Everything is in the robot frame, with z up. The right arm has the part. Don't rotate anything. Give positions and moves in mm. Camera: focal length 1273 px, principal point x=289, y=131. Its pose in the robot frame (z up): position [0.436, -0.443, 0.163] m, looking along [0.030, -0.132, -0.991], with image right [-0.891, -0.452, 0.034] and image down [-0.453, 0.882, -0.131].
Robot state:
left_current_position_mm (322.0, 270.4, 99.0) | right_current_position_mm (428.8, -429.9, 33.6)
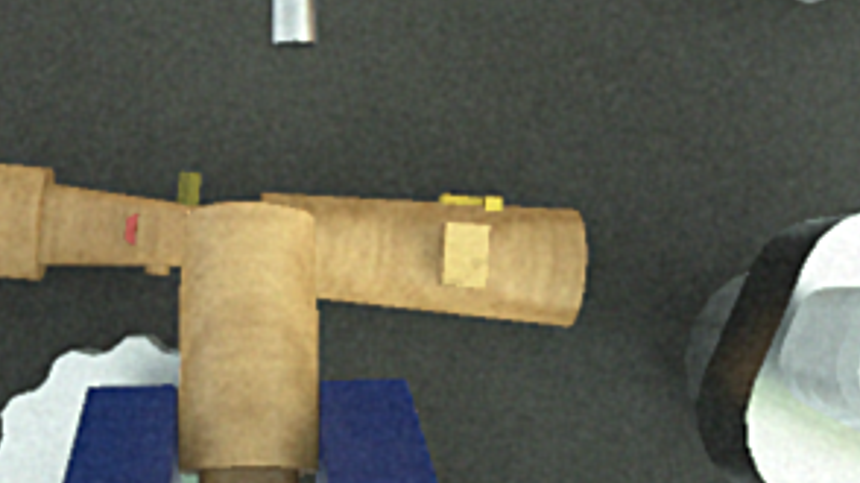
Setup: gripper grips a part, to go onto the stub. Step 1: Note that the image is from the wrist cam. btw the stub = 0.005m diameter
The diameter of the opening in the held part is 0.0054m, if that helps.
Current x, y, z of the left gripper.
(322.0, 270.4, 99.0)
